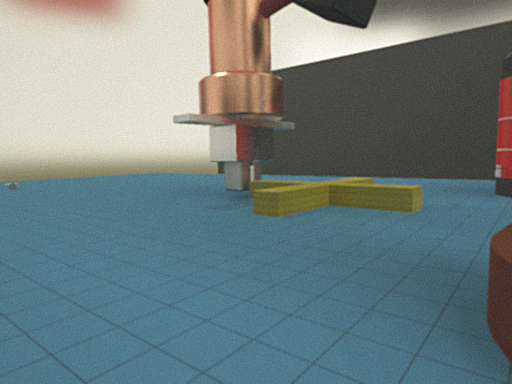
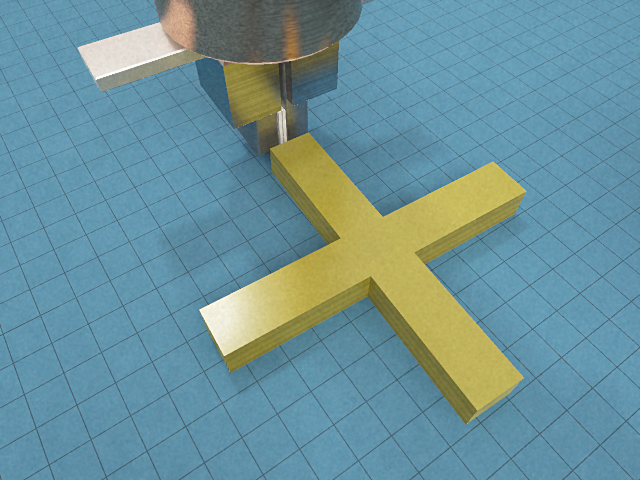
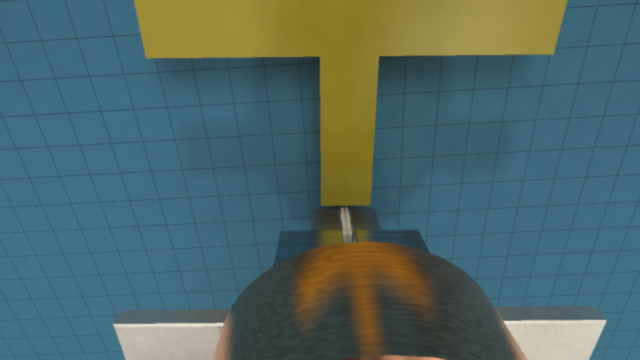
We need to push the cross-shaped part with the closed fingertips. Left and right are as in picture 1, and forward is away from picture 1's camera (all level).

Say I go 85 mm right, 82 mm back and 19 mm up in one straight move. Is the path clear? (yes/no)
no
